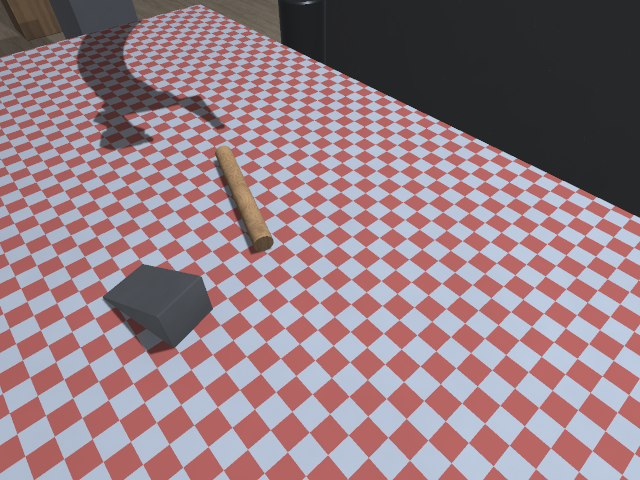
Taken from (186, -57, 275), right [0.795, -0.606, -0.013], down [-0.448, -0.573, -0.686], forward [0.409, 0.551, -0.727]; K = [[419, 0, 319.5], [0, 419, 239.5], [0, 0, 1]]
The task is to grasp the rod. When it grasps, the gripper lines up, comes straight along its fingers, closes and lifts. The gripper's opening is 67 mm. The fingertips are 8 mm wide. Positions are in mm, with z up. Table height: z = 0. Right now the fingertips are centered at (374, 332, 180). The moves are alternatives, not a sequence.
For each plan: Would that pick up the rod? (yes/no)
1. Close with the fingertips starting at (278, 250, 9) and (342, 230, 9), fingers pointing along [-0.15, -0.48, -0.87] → yes
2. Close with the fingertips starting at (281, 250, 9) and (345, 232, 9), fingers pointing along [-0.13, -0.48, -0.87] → yes
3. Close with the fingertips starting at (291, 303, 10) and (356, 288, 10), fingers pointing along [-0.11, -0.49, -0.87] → yes
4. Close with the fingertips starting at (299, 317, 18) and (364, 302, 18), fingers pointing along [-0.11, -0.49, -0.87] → no
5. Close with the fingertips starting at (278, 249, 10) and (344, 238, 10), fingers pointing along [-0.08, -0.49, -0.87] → yes
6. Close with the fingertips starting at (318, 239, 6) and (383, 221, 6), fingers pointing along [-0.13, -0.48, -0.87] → no
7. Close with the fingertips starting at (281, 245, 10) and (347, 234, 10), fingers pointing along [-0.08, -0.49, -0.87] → yes
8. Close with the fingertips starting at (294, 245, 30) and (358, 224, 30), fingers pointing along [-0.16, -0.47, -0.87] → no
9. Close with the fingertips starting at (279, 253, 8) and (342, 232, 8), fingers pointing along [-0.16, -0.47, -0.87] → yes
